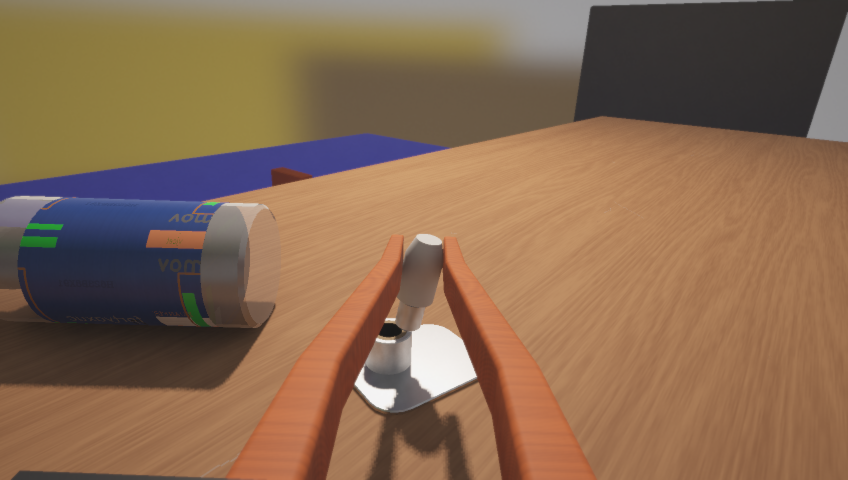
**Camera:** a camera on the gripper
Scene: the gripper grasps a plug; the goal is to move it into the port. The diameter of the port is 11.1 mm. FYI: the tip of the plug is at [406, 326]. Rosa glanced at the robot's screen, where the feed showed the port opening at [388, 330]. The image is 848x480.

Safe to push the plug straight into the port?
No. Swing the plug's upper end 11° left, pivoting on its lower end. Shift the plug 7 mm left and 3 mm away from the camera. Then guide it straight in.
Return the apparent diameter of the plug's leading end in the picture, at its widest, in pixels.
18 px
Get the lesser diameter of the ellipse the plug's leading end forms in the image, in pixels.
10 px
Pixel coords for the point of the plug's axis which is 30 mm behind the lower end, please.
[423, 261]
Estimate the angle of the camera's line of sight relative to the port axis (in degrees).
58°
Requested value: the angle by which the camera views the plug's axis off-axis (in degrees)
58°
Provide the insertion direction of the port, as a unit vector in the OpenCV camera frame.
[-0.04, 0.93, 0.37]
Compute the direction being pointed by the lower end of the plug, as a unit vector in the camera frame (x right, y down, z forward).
[-0.22, 0.90, 0.37]
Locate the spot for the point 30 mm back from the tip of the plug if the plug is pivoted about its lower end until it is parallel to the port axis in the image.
[408, 258]
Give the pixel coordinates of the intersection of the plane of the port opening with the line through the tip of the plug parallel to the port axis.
[406, 333]
